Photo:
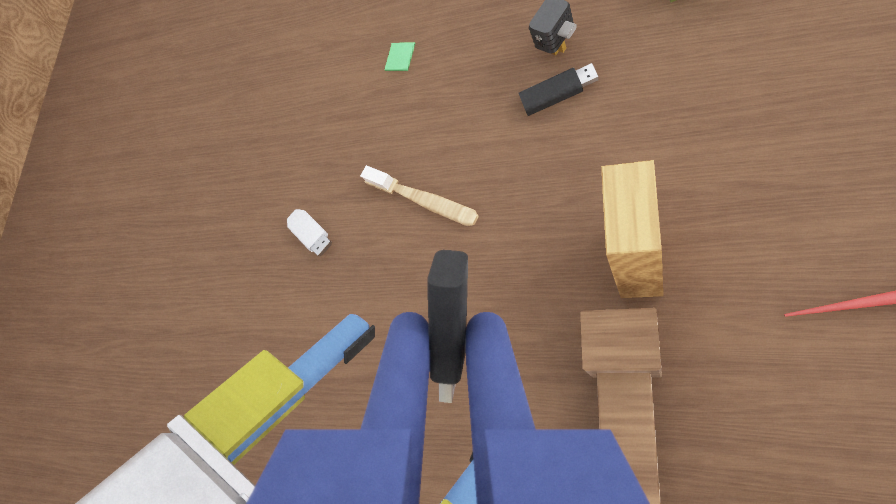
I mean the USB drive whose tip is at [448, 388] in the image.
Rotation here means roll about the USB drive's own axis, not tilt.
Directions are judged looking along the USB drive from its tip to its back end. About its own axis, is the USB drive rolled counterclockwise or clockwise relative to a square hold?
Counterclockwise
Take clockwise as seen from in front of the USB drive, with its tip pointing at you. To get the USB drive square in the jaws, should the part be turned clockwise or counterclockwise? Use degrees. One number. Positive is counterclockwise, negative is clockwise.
-9
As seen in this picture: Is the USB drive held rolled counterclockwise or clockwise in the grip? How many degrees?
Clockwise, 9°
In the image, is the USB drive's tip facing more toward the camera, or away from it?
Away
